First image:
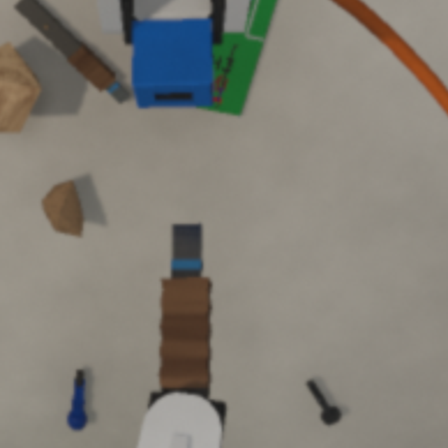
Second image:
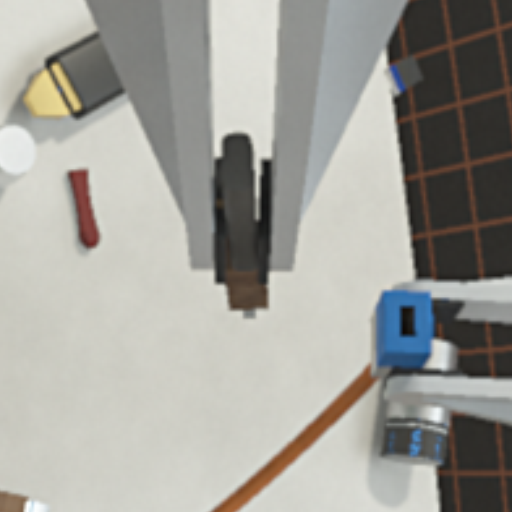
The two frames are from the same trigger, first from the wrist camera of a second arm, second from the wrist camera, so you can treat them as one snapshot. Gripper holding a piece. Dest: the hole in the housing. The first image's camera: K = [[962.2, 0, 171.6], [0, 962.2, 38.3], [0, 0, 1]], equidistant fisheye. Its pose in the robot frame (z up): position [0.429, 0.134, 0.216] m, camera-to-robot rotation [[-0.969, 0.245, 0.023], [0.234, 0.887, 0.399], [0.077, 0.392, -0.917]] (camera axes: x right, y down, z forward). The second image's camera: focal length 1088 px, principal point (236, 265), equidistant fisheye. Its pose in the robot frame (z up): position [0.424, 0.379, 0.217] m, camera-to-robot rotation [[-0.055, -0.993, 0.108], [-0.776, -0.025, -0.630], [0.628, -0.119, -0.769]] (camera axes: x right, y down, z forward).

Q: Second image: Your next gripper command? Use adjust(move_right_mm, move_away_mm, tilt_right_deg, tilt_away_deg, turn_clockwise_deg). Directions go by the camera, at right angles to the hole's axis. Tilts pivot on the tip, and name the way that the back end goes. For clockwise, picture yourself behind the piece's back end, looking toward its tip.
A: adjust(31.6, 9.9, 2, -1, 4)
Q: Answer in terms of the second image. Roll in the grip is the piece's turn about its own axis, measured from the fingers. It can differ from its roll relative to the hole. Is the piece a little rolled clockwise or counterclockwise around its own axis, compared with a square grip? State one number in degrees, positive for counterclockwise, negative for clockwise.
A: +3
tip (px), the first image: (187, 225)
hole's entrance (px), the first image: (173, 96)
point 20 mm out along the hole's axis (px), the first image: (173, 206)
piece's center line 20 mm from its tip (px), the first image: (186, 322)
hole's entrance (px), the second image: (407, 321)
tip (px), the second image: (248, 304)
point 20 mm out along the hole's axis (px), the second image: (423, 293)
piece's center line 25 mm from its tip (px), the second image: (245, 261)
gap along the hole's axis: 14 mm
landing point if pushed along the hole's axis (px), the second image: (248, 323)
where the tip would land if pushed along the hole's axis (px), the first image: (187, 160)
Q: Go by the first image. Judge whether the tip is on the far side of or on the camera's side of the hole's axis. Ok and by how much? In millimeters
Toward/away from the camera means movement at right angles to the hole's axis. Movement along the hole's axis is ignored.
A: 33 mm to the far side
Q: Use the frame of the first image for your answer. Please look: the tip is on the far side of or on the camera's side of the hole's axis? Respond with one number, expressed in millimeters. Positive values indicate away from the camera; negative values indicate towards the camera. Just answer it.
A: +33
